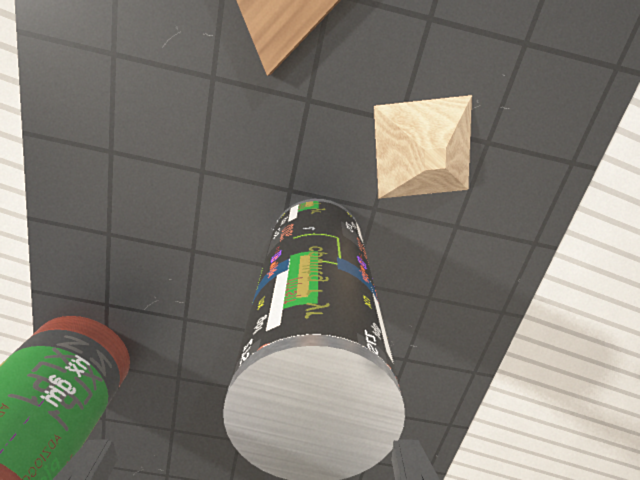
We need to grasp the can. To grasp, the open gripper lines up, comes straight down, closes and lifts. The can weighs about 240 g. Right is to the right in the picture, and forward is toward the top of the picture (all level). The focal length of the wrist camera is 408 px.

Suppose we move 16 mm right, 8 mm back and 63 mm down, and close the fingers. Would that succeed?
Yes

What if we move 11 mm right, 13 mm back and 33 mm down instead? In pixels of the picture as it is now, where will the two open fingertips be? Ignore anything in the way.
[201, 392] and [406, 392]

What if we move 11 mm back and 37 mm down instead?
[171, 380] and [372, 380]

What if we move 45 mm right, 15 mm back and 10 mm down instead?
[300, 459] and [541, 459]
